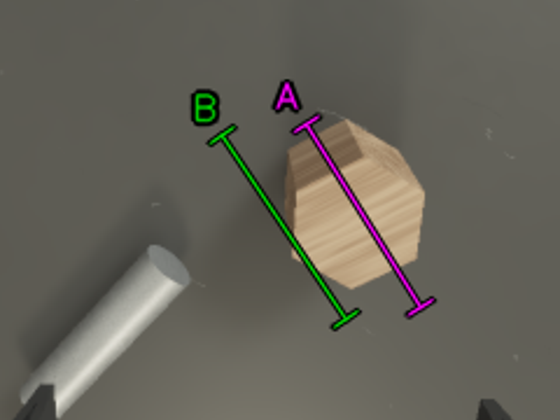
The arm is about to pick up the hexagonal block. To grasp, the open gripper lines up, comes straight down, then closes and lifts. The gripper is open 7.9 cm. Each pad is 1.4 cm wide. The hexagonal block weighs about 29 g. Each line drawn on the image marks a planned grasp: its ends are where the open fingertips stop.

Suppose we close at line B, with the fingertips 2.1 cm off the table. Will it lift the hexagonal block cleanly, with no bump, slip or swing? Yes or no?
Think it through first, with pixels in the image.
Open fingertips: (221, 135) and (346, 319)
Way in: clear.
The fingers overlap it by 1.8 cm from their tips.
They meet a corner or a slope.
That's too steep for friction to hold.
Answer: No
